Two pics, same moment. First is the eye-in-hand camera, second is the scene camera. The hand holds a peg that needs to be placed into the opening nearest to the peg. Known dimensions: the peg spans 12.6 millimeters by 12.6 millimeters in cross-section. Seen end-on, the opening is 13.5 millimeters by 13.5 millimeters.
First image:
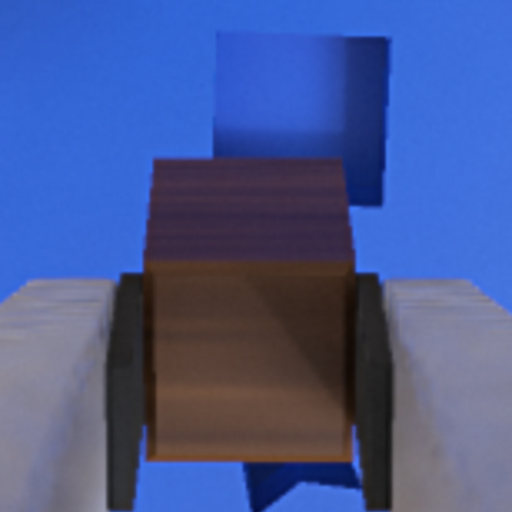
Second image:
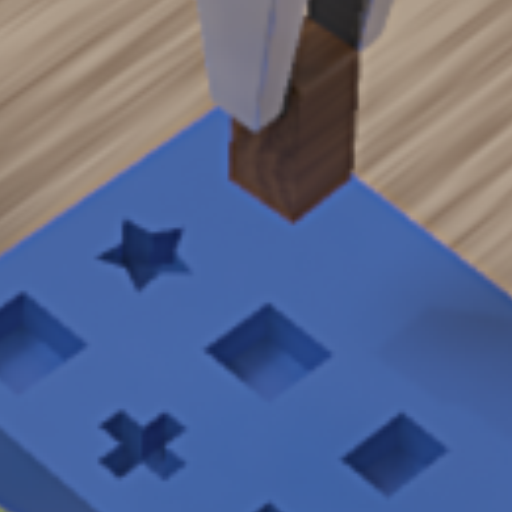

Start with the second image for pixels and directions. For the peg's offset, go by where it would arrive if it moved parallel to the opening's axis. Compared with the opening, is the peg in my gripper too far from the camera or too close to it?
It's too far from the camera.
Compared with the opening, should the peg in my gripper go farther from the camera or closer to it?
It should go closer to the camera.
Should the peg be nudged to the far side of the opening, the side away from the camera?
No
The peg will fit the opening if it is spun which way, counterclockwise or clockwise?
clockwise
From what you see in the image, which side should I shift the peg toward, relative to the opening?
The left
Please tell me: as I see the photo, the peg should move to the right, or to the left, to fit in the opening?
To the left
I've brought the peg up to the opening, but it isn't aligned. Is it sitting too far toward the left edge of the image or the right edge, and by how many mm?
The right edge, 0.9 mm
